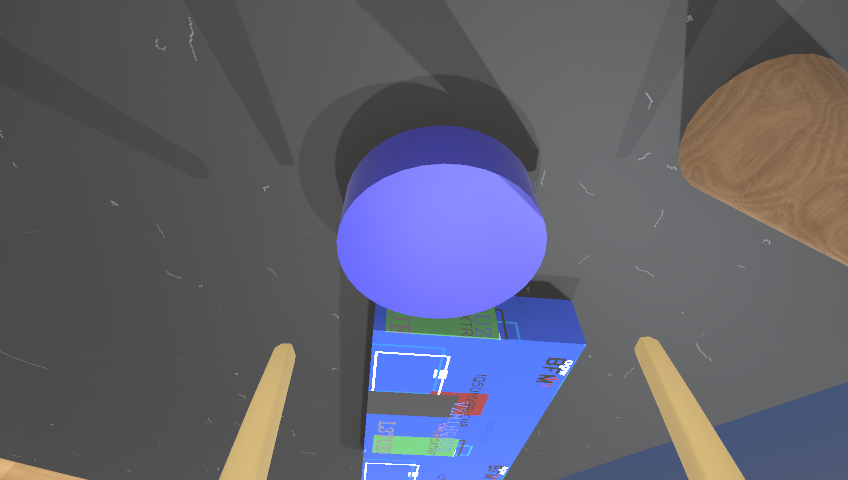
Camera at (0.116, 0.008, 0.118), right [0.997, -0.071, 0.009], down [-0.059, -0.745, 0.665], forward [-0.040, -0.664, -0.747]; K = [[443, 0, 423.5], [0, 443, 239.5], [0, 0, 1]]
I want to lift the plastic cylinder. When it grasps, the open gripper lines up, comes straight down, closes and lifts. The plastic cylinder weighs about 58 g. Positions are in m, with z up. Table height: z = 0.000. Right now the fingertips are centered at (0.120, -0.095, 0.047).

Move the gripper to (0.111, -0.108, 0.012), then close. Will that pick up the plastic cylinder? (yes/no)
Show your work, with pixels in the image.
Open fingertips: (299, 289) and (565, 284)
Their height above the table: 0.012 m
Way in: clear.
The fingers overlap it by 0.008 m from their tips.
They only catch its edge, so the first finger pushes it aside.
Answer: no

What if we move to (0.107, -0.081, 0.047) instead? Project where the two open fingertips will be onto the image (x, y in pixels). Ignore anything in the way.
(225, 319) and (595, 312)

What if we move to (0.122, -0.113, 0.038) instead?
(321, 357) and (617, 352)

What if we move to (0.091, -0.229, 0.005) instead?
(321, 428) and (492, 425)

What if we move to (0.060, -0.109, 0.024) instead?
(144, 323) and (420, 318)
